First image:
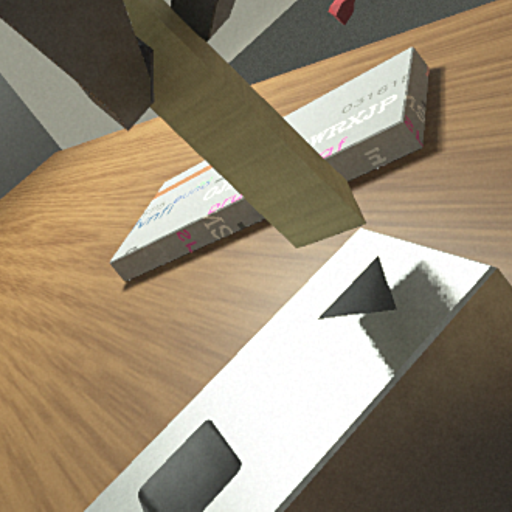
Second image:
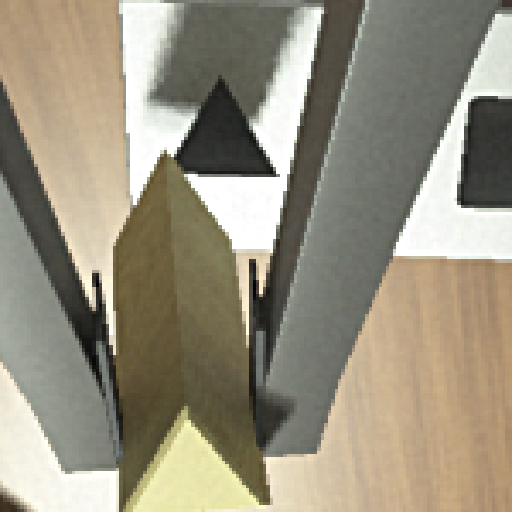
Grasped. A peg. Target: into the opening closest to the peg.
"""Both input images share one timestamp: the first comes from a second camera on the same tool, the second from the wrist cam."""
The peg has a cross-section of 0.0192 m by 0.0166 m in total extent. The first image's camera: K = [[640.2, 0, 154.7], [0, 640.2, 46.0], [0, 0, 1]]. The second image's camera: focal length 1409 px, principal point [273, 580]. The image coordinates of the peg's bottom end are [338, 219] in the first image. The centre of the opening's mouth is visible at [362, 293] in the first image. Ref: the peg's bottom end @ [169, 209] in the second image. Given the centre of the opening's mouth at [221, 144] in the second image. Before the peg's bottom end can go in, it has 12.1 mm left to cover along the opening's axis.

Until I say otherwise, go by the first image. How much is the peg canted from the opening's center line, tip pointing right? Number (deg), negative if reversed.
7
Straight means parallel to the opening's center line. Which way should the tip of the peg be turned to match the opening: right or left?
Left
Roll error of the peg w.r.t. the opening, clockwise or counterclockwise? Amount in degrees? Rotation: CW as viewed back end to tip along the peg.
counterclockwise, 3°
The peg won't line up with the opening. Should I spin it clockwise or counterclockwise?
Spin it 3° clockwise.
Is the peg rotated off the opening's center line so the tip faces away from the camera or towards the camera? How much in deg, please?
away, 3°
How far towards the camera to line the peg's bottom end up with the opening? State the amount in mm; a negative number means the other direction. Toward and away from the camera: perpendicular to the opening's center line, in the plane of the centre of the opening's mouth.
7
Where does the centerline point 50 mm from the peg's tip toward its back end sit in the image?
[170, 55]
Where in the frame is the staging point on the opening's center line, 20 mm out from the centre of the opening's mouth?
[303, 217]
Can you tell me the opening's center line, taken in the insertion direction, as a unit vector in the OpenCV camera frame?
[0.62, 0.79, 0.06]
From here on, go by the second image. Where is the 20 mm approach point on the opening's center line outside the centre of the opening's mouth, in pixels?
[212, 207]
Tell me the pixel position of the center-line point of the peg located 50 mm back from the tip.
[185, 398]
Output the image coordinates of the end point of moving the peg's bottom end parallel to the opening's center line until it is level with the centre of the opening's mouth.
[176, 172]
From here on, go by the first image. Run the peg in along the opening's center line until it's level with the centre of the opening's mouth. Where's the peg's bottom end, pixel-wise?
[372, 262]
